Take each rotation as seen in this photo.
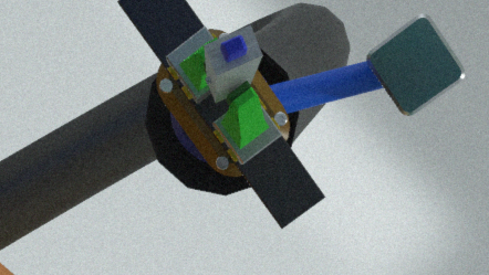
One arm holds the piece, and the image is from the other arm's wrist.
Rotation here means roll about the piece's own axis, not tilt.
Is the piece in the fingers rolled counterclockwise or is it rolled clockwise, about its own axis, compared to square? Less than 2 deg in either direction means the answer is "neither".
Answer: clockwise
